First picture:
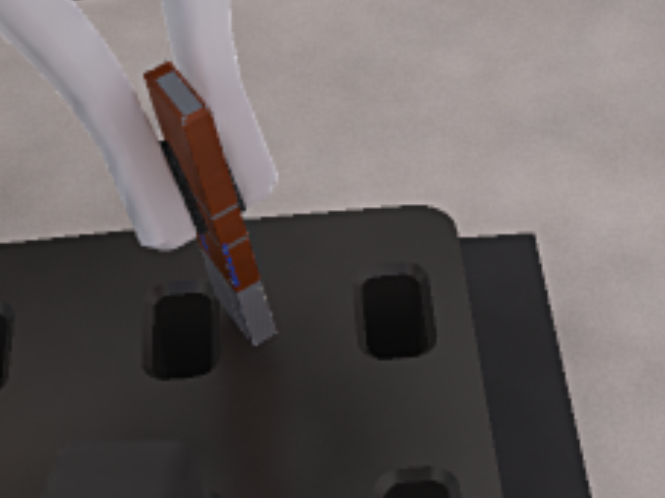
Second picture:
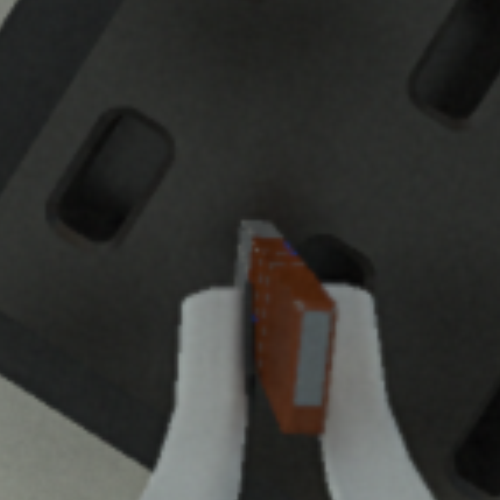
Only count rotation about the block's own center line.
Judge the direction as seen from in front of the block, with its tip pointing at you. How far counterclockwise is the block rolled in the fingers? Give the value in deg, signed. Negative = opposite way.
8

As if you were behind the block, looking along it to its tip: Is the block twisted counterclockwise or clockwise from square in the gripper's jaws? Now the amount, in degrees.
Clockwise, 8°

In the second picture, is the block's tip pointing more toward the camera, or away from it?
Away

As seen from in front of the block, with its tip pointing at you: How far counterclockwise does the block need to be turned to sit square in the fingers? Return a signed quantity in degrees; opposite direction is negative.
-8
